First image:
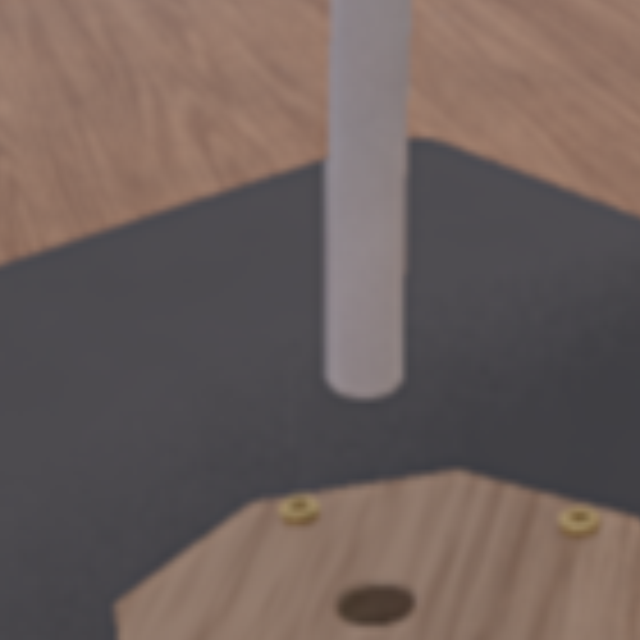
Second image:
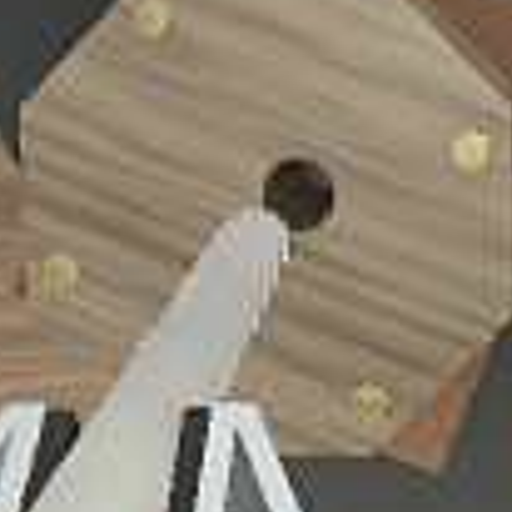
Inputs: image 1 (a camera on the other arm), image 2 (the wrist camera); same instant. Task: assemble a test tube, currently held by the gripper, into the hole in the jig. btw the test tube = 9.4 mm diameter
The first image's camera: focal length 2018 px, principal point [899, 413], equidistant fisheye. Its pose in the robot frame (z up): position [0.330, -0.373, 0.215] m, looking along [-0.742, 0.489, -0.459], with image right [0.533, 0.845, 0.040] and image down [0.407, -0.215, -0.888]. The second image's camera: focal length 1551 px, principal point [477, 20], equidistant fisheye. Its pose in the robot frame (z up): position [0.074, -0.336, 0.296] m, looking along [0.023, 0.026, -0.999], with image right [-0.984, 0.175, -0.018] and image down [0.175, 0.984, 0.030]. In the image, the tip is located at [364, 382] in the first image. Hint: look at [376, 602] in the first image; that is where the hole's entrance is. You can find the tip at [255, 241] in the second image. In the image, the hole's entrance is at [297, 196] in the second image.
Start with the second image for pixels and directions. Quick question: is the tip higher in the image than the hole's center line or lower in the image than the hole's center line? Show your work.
Tip at [255, 241], hole at [297, 196]
Gap along the axis ≈ 32.7 mm
Pushed straight in, it lands at [291, 203]
Its miss has a component of 7.7 px toward the bottom of the picture
Scale that way ≈ 6.77 px/mm
Offset = 7.7 / 6.77 = 1.1 mm
Answer: Lower
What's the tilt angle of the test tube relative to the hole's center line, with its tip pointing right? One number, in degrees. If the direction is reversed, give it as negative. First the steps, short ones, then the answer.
Tip at [255, 241]
50 mm back along its center line: [181, 372]
If it were straight, that would be at [173, 330]
The difference has a component of 6.6 px right
At about 10.18 px/mm, that's 6.6 / 10.18 = 0.6 mm
Its back end leans asin(0.6 / 50) = 1° that way, so its tip points left
Answer: -1
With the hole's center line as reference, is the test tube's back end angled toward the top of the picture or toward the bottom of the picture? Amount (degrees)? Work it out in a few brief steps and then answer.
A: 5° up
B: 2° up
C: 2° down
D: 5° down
Tip at [255, 241]
50 mm back along its center line: [181, 372]
If it were straight, that would be at [173, 330]
The difference has a component of 42.7 px toward the bottom of the picture
At about 10.2 px/mm, that's 42.7 / 10.2 = 4.2 mm
Its back end leans asin(4.2 / 50) = 5° that way, so its tip points toward the top of the picture
Answer: D
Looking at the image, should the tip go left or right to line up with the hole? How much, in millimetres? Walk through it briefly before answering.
Tip at [255, 241], hole at [297, 196]
Gap along the axis ≈ 32.7 mm
Pushed straight in, it lands at [291, 203]
Its miss has a component of 6.4 px left
Scale that way ≈ 6.71 px/mm
Offset = 6.4 / 6.71 = 1.0 mm
Answer: Right, 1.0 mm
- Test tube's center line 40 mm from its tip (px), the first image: [369, 71]
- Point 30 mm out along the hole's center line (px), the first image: [356, 399]
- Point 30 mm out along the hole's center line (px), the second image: [266, 229]
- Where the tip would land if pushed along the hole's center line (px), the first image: [386, 604]
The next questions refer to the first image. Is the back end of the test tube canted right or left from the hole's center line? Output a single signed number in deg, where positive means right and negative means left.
5
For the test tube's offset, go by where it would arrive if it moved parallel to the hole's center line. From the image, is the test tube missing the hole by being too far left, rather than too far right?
No
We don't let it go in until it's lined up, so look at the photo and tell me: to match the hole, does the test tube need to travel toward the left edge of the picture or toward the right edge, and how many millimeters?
Toward the left edge, 1.2 mm
